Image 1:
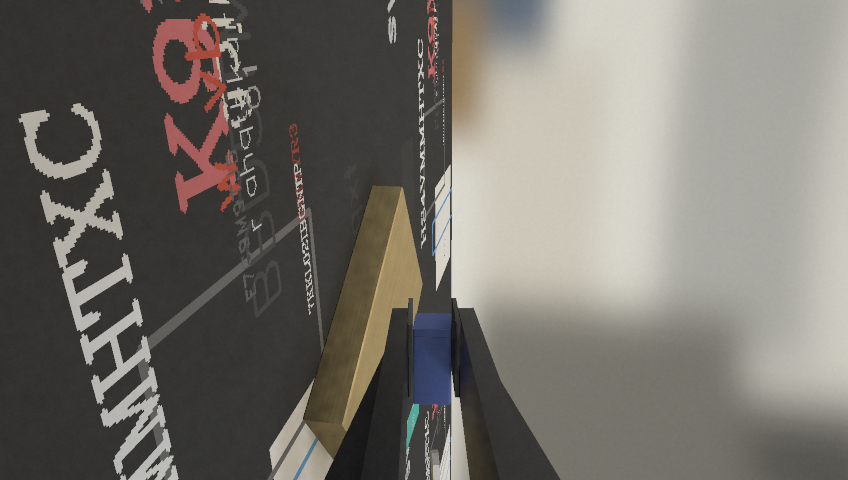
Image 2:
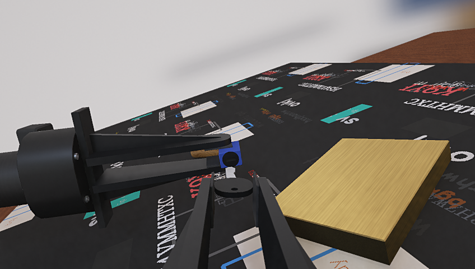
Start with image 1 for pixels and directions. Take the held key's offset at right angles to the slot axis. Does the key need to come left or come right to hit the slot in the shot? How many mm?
Left, 1.0 mm

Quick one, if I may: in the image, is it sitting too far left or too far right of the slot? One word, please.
right
